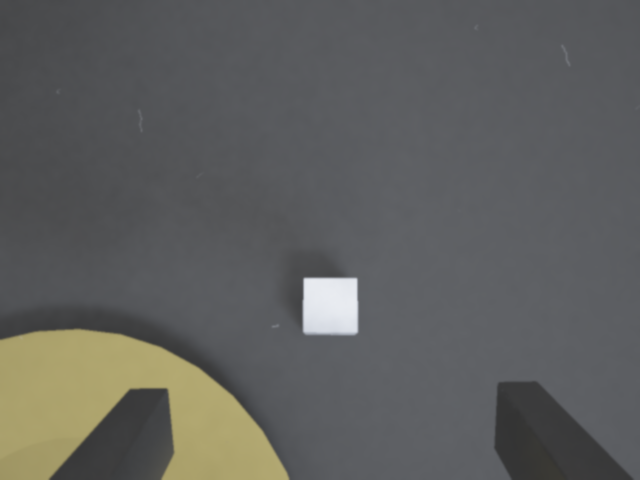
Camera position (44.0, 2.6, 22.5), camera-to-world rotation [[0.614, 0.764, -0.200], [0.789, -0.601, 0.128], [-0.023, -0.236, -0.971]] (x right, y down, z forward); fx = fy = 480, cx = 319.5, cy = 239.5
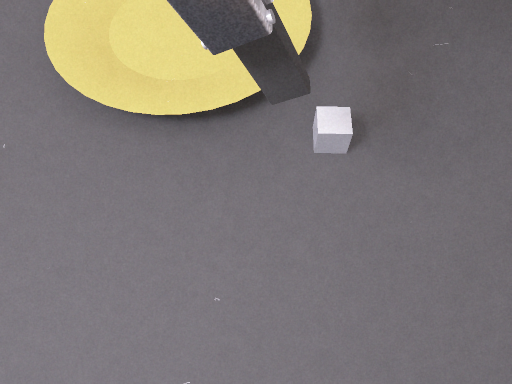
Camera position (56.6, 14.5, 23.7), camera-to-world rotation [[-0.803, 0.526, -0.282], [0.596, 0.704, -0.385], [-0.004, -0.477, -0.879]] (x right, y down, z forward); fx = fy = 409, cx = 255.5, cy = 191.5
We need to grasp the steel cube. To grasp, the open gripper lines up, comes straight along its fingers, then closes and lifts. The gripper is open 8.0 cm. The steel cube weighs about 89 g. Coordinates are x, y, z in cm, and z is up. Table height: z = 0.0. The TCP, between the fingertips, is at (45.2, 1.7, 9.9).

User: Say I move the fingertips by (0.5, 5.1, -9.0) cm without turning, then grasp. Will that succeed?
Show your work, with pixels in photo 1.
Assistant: Open fingertips: (338, 329) and (520, 325)
Their height above the table: 0.9 cm
Way in: a finger hits the steel cube at (339, 331).
Answer: No
